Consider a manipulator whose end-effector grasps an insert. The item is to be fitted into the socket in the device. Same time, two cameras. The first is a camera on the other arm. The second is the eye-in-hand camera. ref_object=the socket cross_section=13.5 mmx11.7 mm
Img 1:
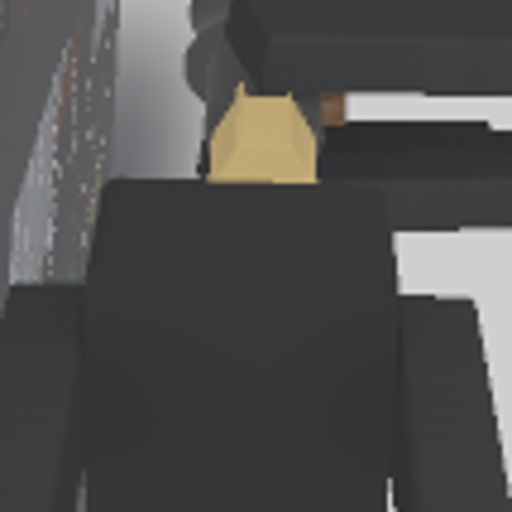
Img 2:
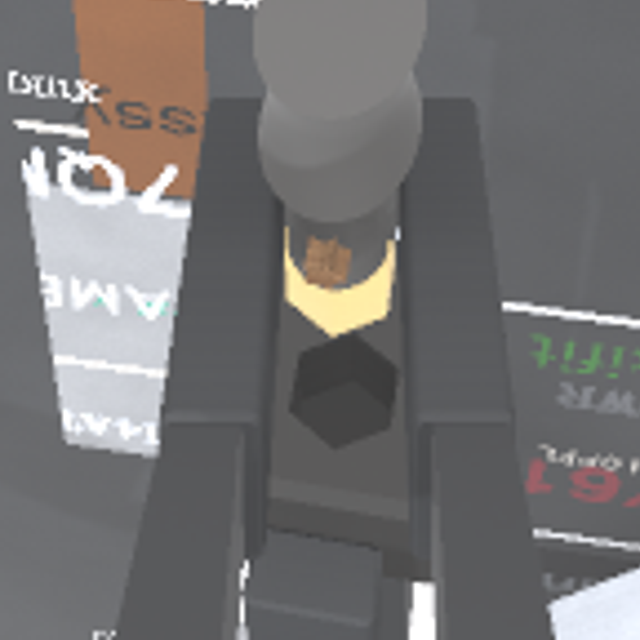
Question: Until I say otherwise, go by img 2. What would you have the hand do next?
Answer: It's lined up and straight, so guide it straight in.
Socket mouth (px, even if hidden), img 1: [263, 306]
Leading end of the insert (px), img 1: [262, 187]
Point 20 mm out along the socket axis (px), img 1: [265, 196]
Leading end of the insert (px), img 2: [341, 283]
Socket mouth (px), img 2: [344, 389]
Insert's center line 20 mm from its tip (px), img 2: [341, 171]
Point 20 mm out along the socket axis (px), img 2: [343, 294]
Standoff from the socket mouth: 21 mm
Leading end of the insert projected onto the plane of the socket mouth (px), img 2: [342, 386]
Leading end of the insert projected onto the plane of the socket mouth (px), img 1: [260, 303]
